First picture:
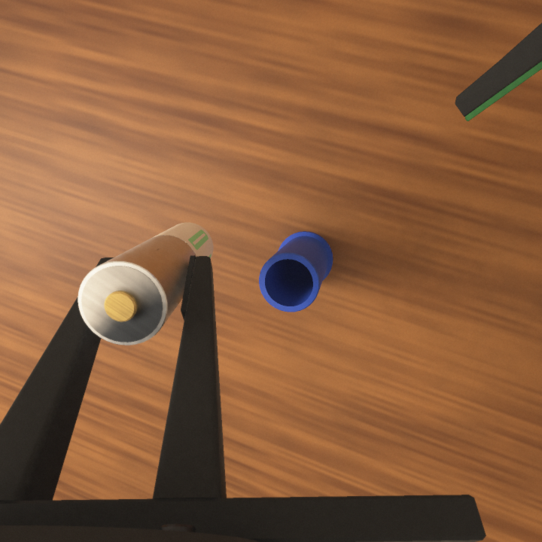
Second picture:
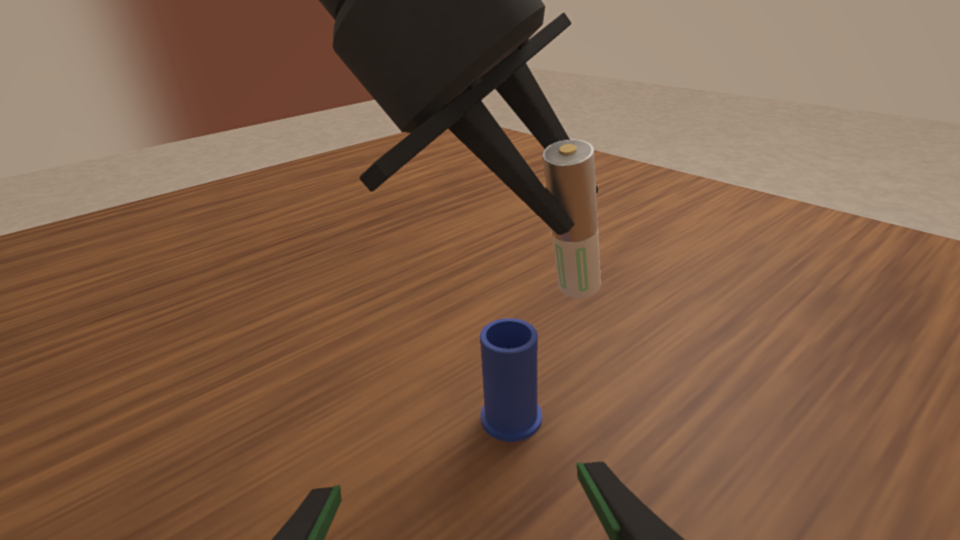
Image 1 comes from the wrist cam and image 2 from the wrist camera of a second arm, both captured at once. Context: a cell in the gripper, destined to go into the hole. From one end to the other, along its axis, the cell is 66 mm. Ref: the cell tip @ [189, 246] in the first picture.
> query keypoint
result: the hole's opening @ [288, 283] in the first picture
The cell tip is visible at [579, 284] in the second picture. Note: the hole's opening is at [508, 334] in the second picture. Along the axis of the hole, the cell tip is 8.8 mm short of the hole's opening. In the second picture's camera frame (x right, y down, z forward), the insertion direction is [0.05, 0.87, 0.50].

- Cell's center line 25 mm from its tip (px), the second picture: [575, 239]
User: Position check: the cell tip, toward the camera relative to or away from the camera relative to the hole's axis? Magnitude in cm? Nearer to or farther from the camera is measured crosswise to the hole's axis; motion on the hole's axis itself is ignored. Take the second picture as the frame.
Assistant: Away, 2.56 cm
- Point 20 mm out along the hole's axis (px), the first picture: [277, 298]
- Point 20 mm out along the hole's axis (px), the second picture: [507, 293]
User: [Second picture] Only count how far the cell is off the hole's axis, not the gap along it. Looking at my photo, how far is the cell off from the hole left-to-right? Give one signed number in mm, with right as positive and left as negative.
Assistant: +29.4 mm
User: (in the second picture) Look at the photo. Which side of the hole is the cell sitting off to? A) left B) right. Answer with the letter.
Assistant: B
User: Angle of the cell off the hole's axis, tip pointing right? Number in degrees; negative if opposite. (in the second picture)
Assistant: 6
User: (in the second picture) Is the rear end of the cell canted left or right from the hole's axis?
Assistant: Left
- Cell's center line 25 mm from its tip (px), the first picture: [171, 261]
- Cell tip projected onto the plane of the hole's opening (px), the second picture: [578, 301]
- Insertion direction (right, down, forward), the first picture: [0.22, -0.23, 0.95]
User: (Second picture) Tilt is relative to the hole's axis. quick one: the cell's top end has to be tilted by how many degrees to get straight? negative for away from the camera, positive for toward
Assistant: -11°
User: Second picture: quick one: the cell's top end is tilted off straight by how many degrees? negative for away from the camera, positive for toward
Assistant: +11°
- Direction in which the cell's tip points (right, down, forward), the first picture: [0.00, -0.25, 0.97]
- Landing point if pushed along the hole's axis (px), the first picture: [198, 243]
